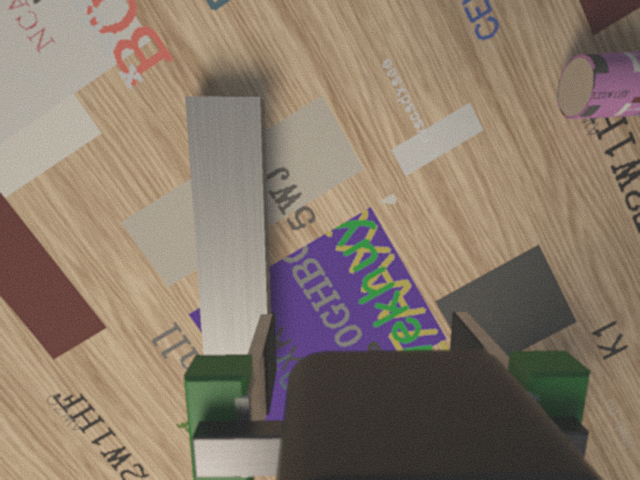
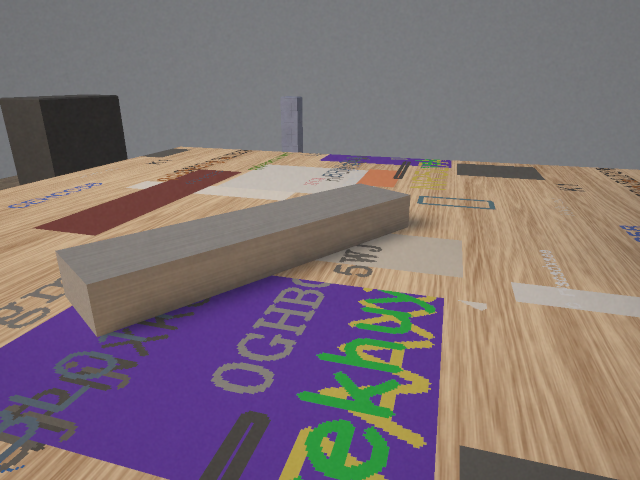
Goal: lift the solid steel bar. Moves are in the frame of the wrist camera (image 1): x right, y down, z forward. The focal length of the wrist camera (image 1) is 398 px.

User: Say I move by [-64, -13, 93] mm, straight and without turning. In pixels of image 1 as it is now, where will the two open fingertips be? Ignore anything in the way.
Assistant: [183, 279] and [287, 278]

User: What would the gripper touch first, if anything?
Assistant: Nothing

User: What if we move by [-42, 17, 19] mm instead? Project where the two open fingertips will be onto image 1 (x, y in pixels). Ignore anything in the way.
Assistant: [174, 374] and [328, 372]

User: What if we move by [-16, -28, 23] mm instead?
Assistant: [241, 257] and [390, 256]

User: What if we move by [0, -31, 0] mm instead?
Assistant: [276, 251] and [450, 249]

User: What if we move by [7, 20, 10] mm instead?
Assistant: [299, 389] and [461, 387]
